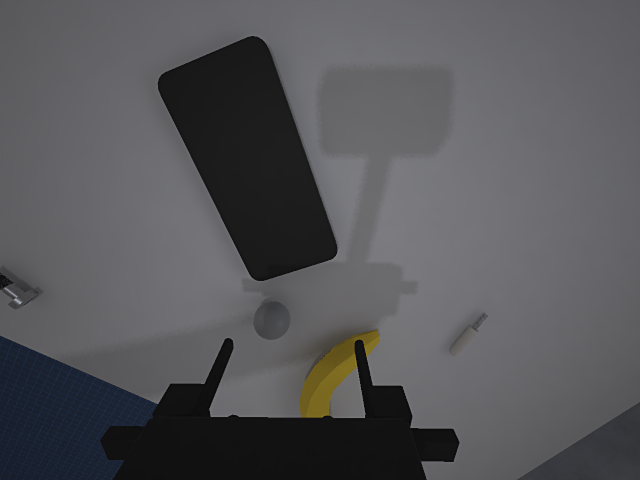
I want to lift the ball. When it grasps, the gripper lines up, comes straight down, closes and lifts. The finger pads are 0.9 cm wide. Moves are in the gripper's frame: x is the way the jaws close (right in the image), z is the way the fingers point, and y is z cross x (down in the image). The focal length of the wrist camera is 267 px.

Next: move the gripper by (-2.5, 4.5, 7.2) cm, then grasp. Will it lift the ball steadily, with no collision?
Yes

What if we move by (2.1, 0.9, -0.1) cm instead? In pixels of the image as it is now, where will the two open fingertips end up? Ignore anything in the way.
(271, 356) and (389, 357)

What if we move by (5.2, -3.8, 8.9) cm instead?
(323, 232) and (405, 234)

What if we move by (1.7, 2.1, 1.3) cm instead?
(269, 354) and (376, 355)

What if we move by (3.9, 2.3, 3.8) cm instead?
(304, 331) and (398, 332)

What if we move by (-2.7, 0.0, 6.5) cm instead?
(224, 284) and (311, 286)

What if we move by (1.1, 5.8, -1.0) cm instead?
(255, 430) and (368, 431)

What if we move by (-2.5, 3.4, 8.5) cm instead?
(237, 306) and (313, 307)

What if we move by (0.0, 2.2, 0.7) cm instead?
(240, 362) and (350, 363)
